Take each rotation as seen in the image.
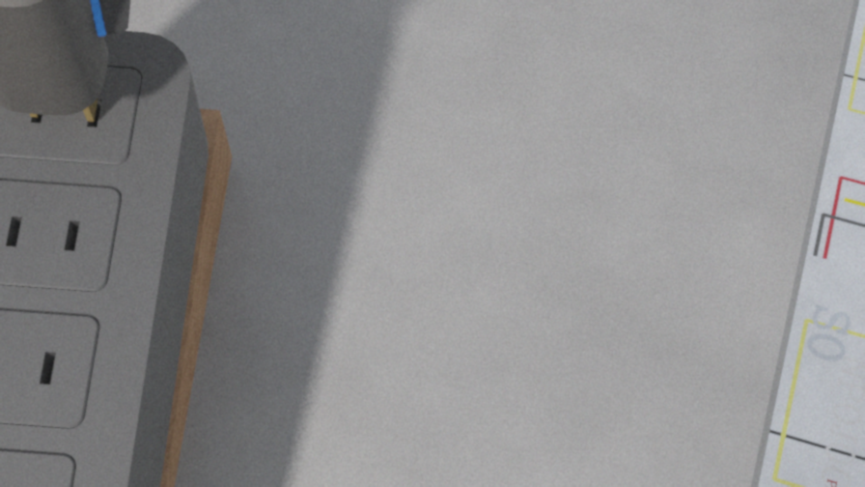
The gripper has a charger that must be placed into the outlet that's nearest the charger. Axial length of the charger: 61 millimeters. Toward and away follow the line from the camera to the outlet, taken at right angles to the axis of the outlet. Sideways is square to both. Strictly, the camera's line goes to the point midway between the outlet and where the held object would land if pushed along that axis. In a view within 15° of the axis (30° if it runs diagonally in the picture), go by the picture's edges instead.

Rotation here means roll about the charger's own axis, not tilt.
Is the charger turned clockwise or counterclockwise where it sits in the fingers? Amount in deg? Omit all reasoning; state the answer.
14° clockwise
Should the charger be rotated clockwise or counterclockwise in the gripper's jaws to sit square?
Counterclockwise
